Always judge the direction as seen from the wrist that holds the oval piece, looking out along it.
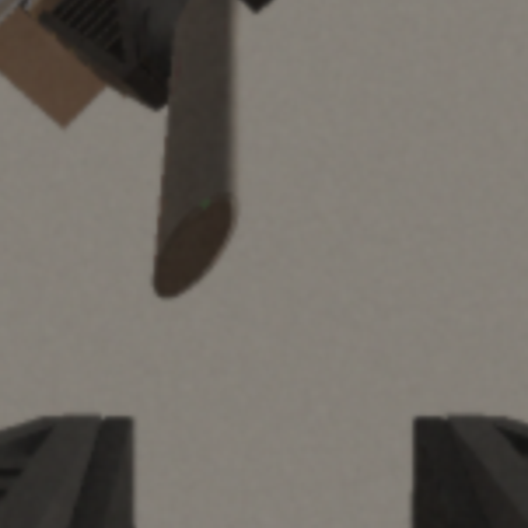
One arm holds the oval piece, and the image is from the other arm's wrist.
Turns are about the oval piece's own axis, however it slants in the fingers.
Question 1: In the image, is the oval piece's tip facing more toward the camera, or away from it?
Toward
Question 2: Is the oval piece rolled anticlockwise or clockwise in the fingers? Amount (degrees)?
Clockwise, 11 degrees
